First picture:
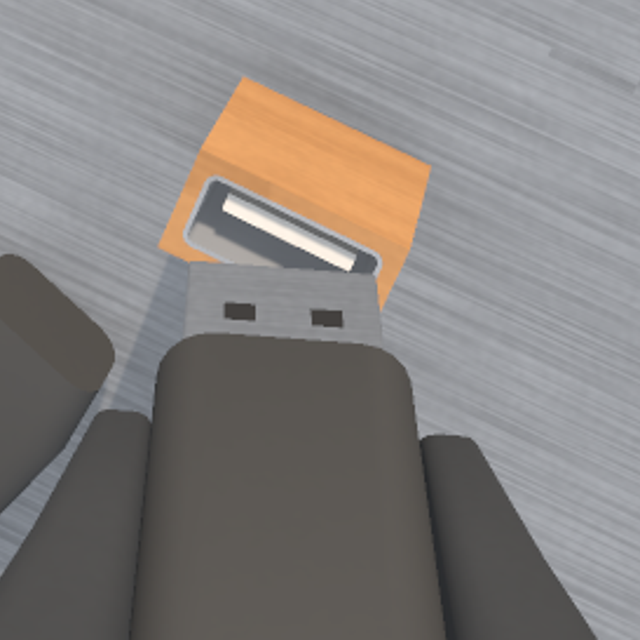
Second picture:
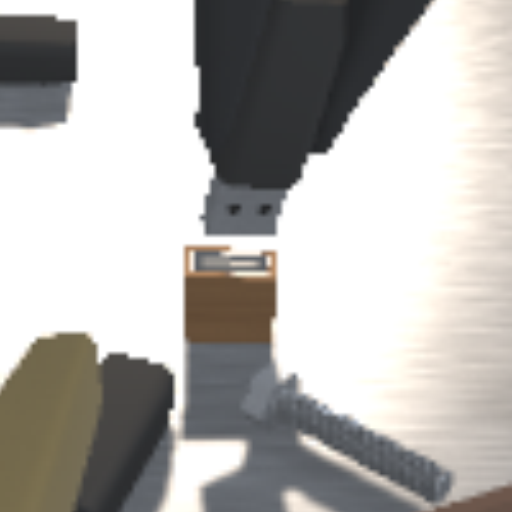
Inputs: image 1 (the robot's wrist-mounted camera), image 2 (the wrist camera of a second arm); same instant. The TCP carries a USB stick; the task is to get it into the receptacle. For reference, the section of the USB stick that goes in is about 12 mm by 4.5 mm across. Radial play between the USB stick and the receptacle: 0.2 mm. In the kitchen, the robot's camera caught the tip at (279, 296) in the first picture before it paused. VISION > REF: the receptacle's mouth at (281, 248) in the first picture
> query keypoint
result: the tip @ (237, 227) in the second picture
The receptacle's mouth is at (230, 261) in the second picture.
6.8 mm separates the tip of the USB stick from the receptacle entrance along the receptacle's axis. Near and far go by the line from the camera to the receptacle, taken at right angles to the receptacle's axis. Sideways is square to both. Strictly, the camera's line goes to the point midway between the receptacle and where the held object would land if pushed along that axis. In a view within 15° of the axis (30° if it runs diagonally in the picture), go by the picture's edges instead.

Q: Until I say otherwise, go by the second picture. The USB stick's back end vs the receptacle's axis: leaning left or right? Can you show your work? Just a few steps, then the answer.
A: Tip at (237, 227)
30 mm back along its center line: (281, 77)
If it were straight, that would be at (241, 72)
The difference has a component of 40.3 px right
At about 6.55 px/mm, that's 40.3 / 6.55 = 6.2 mm
Its back end leans asin(6.2 / 30) = 12° that way, so its tip points left
Final answer: right

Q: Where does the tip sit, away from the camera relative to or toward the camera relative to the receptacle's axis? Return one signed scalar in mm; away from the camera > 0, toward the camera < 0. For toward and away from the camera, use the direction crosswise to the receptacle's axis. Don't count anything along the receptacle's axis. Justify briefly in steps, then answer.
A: The second picture: tip at (237, 227), receptacle at (230, 261)
The first picture: tip at (279, 296), receptacle at (281, 248)
Let g be the gap along the axis, d the offset away from the second picture's camera, and s the offset to the right in the second picture
s ≈ 1.0 mm
In the second picture it looks 5.6 mm out along the axis: 0.78 g + 0.62 d = 5.6
In the first picture it looks 2.8 mm out along the axis: 0.46 g - 0.89 d + 0.02 s = 2.8
Solving: g = 6.8 mm, d = 0.4 mm
Final answer: 0.4

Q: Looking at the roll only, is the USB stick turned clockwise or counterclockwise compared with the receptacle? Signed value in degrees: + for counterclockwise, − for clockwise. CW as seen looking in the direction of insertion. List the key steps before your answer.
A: Across its tip, its midline runs from (202, 227) to (271, 228)
Matched to the receptacle, that would run from (201, 220) to (273, 235)
So it's rolled about 17° counterclockwise
Final answer: 17

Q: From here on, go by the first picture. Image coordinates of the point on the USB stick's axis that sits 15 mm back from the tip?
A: (281, 443)

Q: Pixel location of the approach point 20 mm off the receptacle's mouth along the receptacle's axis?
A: (217, 402)

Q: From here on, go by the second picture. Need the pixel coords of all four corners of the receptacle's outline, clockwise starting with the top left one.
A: (192, 251), (268, 253), (267, 272), (191, 270)

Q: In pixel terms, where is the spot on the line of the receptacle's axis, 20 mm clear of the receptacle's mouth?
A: (232, 163)

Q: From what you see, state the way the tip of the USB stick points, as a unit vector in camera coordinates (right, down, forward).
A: [-0.27, 0.74, 0.61]

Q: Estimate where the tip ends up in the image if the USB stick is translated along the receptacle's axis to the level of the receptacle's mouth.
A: (236, 260)

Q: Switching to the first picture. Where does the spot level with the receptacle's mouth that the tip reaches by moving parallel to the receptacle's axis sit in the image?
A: (298, 250)
